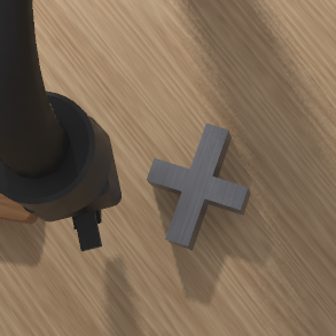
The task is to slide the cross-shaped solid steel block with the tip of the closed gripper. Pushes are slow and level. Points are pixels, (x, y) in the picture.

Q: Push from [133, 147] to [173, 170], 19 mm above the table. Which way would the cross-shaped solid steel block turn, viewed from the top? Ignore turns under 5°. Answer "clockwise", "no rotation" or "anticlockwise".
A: no rotation

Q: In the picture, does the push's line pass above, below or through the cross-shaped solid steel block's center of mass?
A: Through it

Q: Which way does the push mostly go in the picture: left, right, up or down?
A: right
